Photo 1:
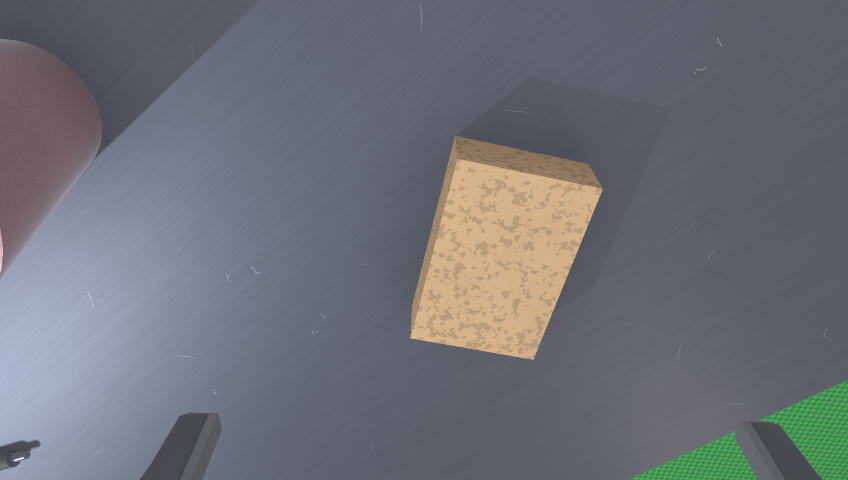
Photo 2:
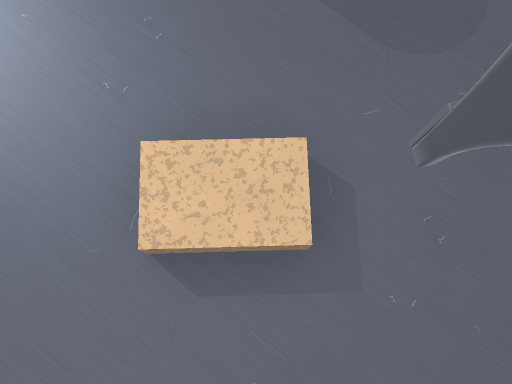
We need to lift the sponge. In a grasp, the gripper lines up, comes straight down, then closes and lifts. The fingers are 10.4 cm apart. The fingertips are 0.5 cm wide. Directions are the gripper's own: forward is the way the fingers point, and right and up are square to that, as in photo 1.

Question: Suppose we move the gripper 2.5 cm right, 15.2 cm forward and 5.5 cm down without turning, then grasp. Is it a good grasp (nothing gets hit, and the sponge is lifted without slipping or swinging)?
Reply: Yes.

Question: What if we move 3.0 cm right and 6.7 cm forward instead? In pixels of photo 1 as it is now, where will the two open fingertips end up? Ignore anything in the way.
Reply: [390, 250] and [737, 254]

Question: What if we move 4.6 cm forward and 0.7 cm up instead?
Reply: [271, 266] and [665, 272]

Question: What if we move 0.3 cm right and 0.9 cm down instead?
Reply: [240, 450] and [737, 458]

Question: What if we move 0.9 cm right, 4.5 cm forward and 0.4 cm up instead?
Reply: [303, 279] and [697, 284]

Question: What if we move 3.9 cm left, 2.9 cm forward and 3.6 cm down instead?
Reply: [134, 429] and [510, 435]

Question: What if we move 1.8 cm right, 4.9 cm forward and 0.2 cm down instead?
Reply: [341, 288] and [718, 293]

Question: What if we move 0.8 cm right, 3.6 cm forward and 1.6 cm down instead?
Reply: [302, 360] and [689, 365]
